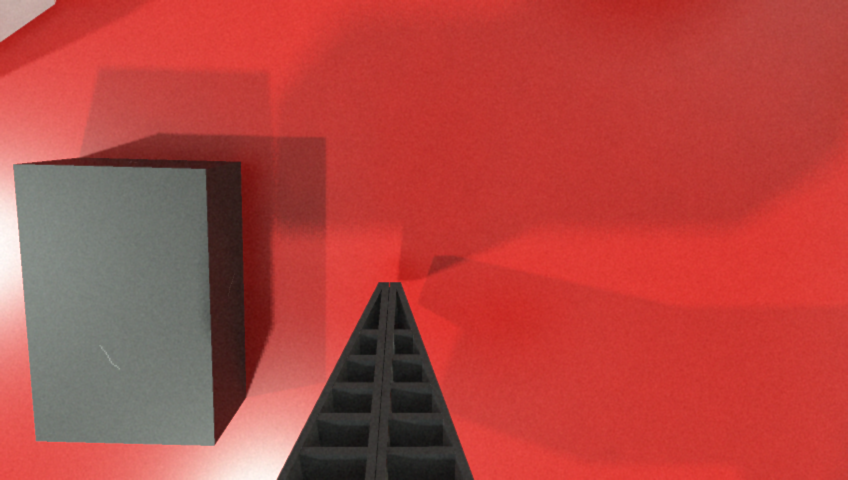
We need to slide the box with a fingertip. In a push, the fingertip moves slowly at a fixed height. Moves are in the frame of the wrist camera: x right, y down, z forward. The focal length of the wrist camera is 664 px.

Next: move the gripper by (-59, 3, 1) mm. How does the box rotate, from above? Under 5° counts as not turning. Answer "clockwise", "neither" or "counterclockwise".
clockwise
